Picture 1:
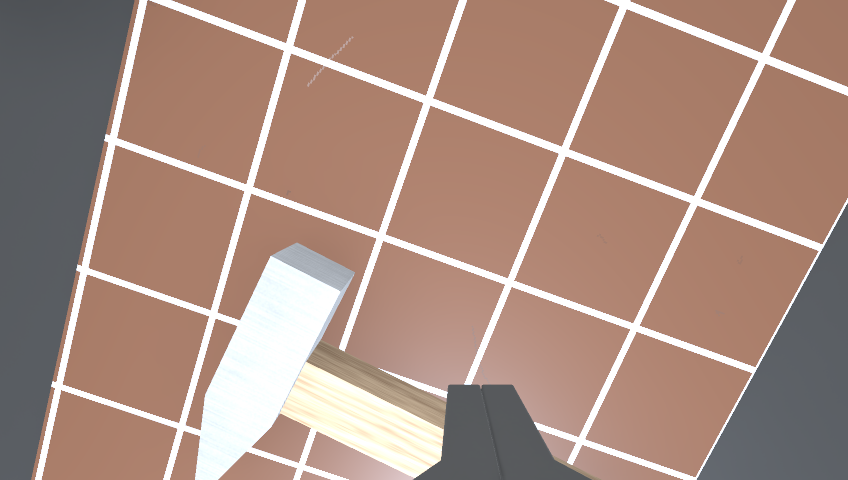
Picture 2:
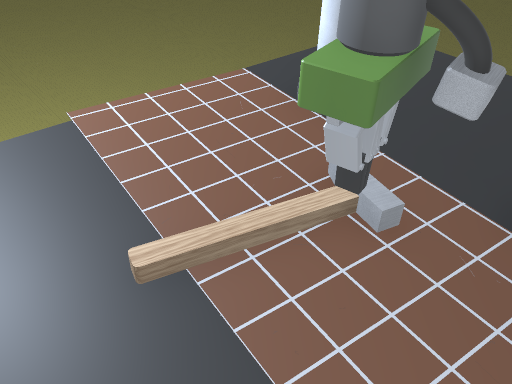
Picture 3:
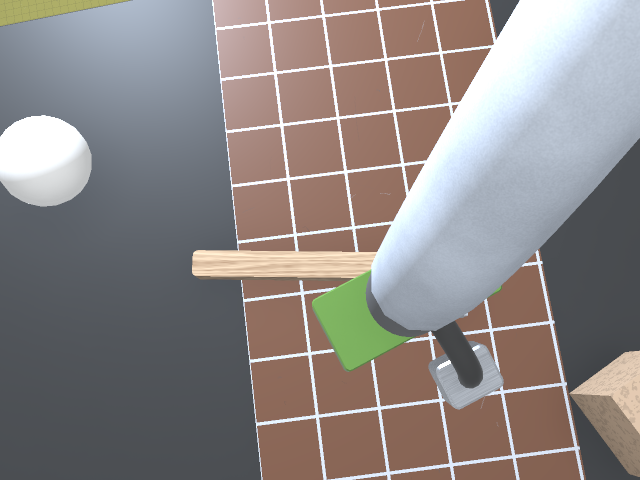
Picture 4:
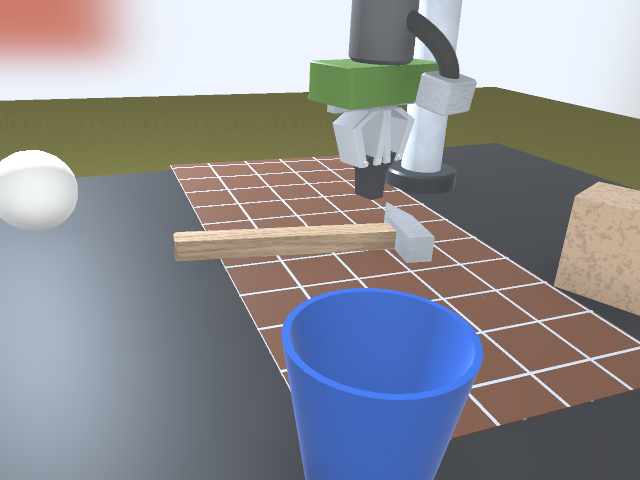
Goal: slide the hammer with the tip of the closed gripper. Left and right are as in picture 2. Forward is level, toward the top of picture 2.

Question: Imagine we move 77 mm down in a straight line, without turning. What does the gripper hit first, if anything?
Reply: The table
